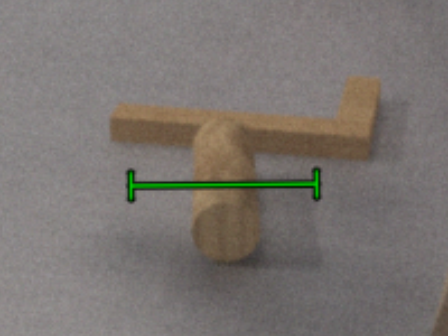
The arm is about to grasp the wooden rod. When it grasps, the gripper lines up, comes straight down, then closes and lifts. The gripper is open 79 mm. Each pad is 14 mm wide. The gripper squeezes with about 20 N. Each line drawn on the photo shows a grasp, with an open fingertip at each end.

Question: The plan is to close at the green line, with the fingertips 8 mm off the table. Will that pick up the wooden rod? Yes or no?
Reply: Yes
